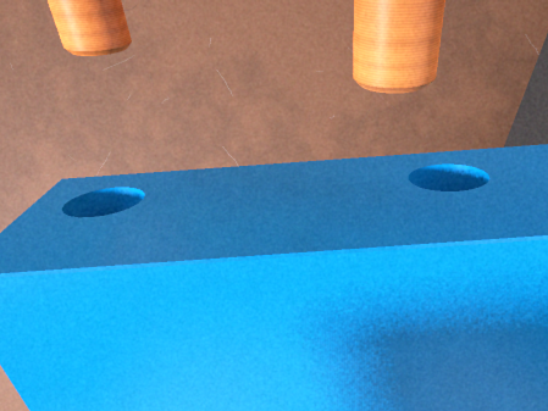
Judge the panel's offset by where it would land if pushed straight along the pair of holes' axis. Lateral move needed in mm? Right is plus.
3 mm
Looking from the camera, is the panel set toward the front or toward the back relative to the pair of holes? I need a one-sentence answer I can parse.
It is set toward the back.
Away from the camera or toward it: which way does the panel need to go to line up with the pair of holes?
toward
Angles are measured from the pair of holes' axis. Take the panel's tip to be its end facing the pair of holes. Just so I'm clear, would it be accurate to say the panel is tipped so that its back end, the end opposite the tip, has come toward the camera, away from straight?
Yes
